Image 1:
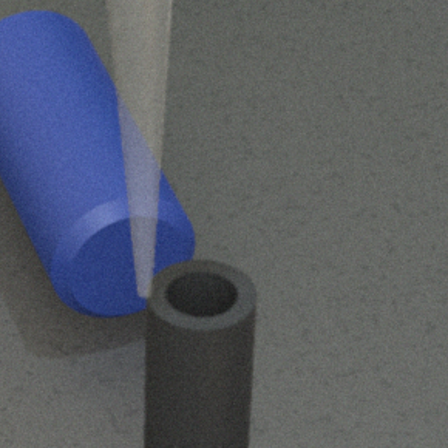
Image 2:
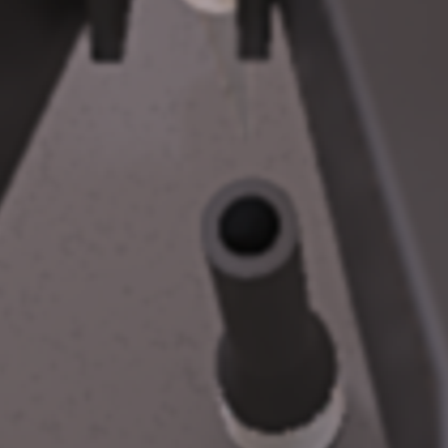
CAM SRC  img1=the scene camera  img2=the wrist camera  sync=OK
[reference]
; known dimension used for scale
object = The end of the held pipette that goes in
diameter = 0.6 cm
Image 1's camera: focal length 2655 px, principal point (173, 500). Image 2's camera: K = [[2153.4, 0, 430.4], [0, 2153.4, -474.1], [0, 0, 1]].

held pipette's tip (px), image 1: (144, 293)
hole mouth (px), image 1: (201, 294)
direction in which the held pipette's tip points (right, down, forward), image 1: [0.01, 0.70, 0.71]
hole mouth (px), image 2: (249, 226)
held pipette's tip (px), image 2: (247, 137)
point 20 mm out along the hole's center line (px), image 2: (236, 159)
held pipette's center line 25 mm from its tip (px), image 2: (230, 33)
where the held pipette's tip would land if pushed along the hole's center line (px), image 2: (250, 152)
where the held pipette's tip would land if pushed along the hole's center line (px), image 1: (144, 332)
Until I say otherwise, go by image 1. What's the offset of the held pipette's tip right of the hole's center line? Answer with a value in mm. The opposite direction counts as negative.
-5.2
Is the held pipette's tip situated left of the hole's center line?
yes
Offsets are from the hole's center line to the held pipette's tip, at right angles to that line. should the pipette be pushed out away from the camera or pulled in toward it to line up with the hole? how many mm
pushed out away from the camera, 5.7 mm
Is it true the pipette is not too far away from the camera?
Yes
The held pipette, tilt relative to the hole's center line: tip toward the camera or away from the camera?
away
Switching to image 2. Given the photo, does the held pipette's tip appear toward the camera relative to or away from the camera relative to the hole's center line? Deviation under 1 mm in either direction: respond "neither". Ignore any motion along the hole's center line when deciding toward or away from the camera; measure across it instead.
away
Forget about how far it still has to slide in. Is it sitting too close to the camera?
No
